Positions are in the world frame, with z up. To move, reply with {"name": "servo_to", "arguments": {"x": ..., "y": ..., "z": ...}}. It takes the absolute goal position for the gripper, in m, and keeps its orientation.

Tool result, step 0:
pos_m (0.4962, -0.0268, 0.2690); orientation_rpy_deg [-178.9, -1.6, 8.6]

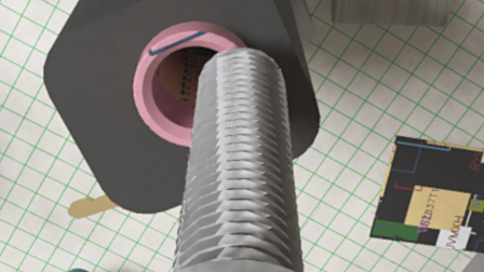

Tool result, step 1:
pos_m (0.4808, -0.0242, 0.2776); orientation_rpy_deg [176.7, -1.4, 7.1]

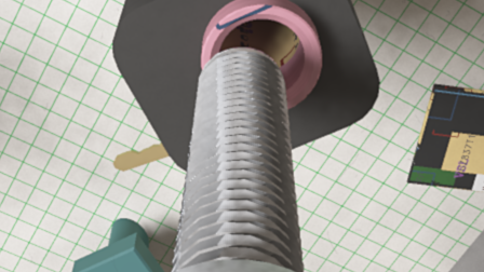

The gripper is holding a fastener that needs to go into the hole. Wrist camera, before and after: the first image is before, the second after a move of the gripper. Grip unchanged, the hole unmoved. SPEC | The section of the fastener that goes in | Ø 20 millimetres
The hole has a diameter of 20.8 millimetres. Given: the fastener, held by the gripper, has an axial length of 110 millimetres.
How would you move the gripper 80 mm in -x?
{"name": "servo_to", "arguments": {"x": 0.4008, "y": -0.0242, "z": 0.2776}}
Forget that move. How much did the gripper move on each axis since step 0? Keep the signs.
(-0.0154, 0.0026, 0.0086)
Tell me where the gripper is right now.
(0.4808, -0.0242, 0.2776)
